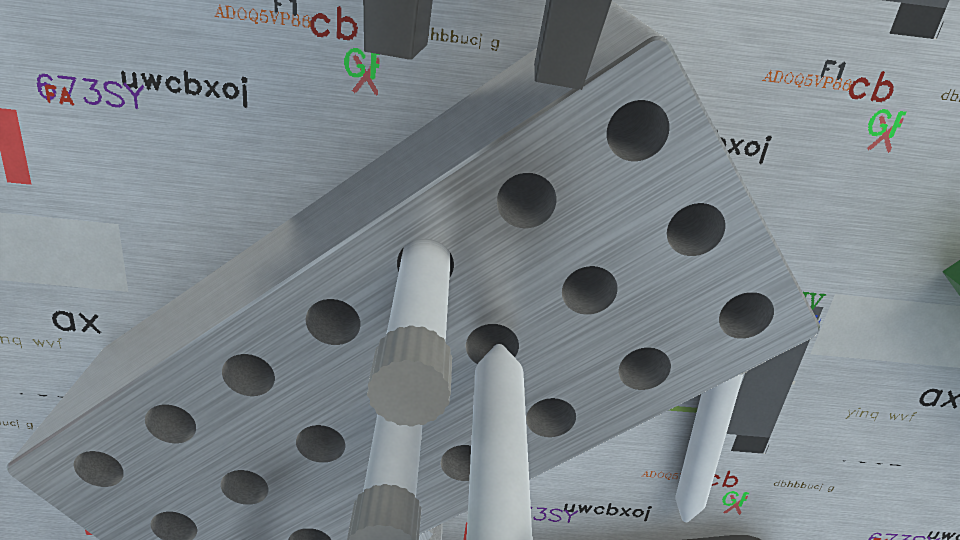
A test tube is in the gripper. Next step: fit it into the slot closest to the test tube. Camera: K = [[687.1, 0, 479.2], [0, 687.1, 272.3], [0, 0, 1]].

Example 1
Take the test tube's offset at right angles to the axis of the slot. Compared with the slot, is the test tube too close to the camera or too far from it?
Too far

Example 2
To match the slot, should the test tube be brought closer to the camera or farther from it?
Closer

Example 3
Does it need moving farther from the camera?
No.

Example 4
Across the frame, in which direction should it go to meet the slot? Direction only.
left

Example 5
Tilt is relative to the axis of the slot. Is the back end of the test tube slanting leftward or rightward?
It slants leftward.

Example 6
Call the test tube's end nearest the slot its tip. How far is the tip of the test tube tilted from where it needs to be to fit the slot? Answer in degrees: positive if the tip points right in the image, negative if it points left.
+2°
